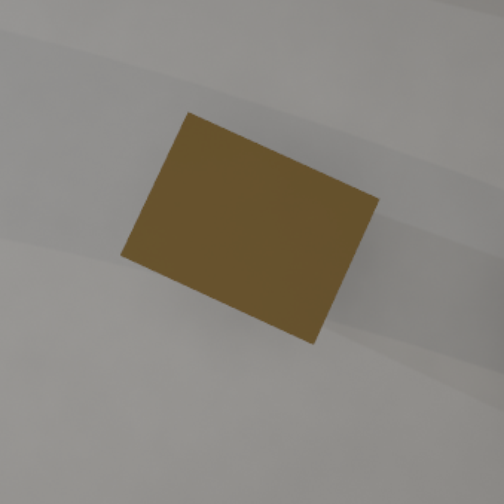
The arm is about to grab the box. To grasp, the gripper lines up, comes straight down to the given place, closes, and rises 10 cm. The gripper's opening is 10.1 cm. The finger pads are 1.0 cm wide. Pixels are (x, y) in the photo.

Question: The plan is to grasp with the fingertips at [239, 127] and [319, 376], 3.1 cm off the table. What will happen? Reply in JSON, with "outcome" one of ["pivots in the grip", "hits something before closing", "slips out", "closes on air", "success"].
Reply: {"outcome": "success"}
